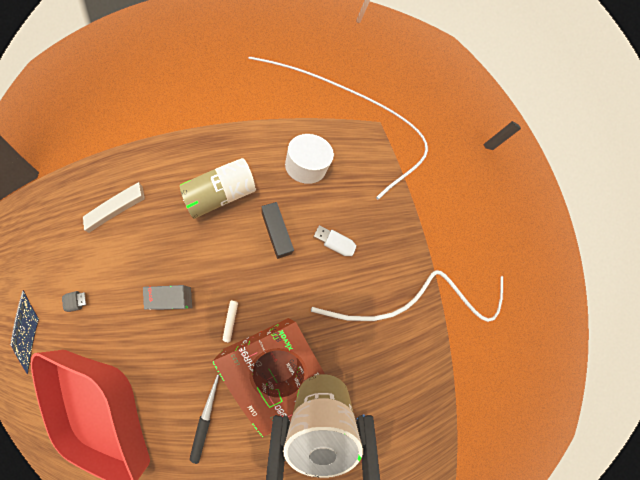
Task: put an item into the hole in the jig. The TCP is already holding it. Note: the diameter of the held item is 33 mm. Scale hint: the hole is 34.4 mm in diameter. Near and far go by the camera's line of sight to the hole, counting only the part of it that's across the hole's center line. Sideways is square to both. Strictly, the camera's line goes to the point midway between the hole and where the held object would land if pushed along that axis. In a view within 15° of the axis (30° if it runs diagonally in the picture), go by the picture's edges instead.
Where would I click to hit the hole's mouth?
(278, 375)
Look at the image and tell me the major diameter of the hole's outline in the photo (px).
52 px
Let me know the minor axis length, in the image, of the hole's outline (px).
47 px
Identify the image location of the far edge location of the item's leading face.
(332, 414)
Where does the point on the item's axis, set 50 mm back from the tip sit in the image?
(323, 440)
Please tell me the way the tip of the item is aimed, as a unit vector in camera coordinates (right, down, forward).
[0.01, 0.20, 0.98]
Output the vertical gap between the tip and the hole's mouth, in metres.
0.007 m
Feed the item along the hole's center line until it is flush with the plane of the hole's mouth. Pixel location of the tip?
(320, 392)
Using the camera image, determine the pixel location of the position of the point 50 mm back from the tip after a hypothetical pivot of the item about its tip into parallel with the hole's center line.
(350, 431)
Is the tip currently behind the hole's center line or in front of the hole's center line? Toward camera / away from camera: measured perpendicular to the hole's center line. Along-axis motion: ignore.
behind
